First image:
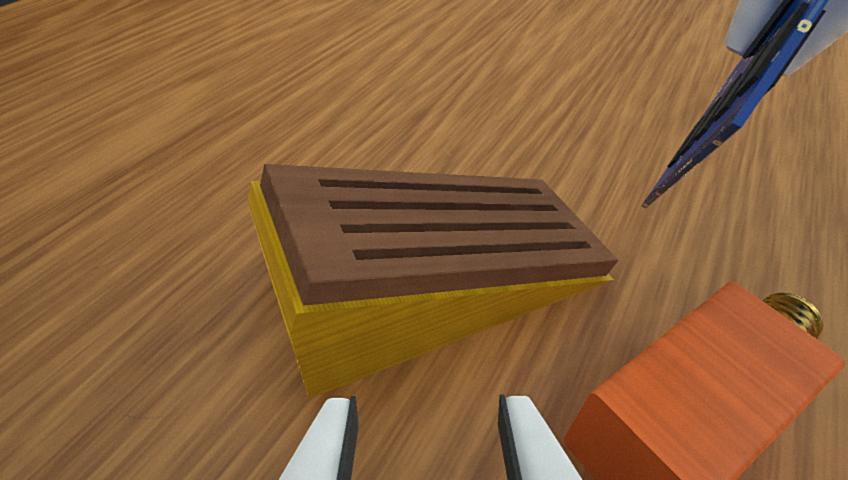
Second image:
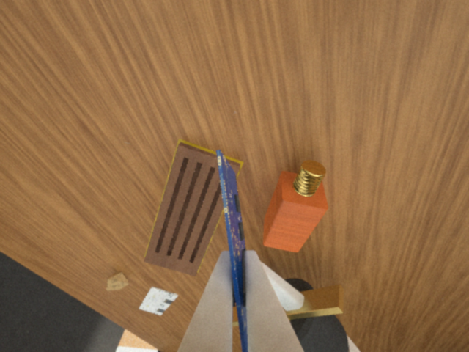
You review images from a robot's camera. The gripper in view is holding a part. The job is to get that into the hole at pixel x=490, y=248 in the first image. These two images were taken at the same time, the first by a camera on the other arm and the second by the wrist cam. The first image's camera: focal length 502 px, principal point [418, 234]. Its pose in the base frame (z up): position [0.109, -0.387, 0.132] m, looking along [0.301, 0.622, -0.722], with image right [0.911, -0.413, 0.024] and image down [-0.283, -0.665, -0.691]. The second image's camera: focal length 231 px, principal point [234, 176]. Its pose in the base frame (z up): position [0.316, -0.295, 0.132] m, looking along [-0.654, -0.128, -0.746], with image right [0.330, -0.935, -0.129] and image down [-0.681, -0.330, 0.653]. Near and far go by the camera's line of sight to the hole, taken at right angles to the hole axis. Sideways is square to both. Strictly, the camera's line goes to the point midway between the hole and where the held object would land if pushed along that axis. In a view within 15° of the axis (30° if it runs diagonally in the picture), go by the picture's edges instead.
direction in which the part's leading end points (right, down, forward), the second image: [0.12, 0.17, 0.98]
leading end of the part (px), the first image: [673, 180]
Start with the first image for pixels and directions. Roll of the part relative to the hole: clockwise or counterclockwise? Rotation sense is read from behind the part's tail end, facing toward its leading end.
counterclockwise
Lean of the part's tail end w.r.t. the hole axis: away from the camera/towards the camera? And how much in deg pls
away, 32°
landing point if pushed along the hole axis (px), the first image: [582, 297]
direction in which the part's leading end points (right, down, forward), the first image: [-0.54, 0.84, 0.06]
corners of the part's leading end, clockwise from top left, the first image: [641, 205], [726, 127], [736, 132], [646, 207]
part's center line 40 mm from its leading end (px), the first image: [773, 34]
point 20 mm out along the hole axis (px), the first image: [523, 193]
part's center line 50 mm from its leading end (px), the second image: [233, 258]
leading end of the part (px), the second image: [243, 243]
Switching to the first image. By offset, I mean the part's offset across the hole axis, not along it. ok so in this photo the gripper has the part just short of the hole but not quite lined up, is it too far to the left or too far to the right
too far to the right
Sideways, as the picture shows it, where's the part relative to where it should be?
Too far right
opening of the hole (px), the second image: [207, 221]
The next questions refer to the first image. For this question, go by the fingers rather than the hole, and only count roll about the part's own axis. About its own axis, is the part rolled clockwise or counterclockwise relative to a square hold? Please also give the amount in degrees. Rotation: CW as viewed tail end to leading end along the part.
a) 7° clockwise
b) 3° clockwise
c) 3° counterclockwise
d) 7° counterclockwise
d
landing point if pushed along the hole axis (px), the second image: [242, 208]
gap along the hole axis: 40.5 mm
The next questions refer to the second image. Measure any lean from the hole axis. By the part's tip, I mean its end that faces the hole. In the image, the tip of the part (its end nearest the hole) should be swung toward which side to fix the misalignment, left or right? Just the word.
left
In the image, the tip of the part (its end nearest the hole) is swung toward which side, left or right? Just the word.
right
